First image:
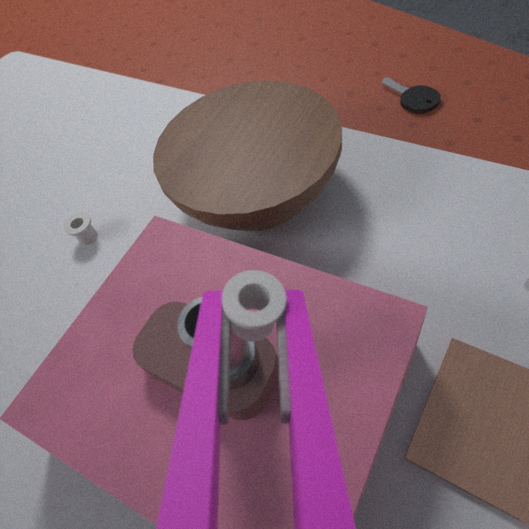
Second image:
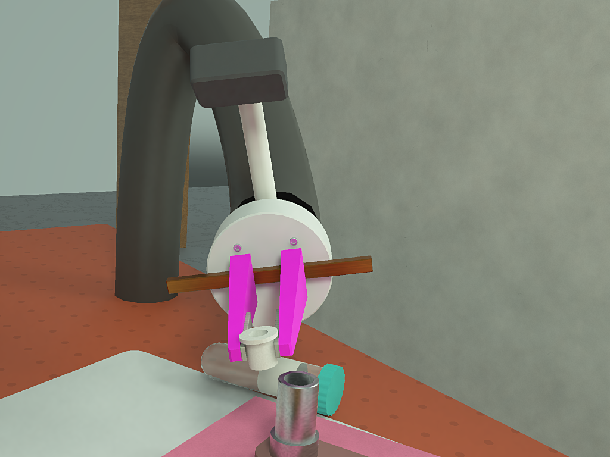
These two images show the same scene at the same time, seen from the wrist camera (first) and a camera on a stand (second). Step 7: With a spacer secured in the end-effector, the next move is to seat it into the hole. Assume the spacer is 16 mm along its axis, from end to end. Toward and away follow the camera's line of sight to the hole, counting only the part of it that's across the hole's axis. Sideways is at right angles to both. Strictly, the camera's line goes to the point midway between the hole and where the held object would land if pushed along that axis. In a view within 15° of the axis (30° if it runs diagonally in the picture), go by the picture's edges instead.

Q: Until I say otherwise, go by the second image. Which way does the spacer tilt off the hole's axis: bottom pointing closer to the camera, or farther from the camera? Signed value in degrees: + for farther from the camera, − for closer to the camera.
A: 0

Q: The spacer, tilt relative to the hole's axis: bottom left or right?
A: right

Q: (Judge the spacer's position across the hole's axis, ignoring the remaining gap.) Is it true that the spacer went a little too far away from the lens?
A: Yes

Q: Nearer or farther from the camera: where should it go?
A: nearer
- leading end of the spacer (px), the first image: x=252, y=321
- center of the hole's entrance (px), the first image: x=204, y=320
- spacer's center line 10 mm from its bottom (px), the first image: x=253, y=306
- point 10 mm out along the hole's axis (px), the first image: x=195, y=306
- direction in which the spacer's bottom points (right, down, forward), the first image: [-0.04, 0.55, 0.83]
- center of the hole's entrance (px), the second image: x=298, y=379
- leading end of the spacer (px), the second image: x=263, y=364
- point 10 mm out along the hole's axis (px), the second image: x=300, y=359
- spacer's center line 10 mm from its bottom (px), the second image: x=260, y=344
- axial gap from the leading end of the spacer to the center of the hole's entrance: 4 mm
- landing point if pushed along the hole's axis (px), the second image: x=263, y=372
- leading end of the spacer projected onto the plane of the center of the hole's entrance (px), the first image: x=255, y=327

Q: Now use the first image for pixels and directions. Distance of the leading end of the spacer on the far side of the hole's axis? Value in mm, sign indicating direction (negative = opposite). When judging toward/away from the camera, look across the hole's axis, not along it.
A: -12

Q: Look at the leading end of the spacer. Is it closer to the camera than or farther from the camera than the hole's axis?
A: closer
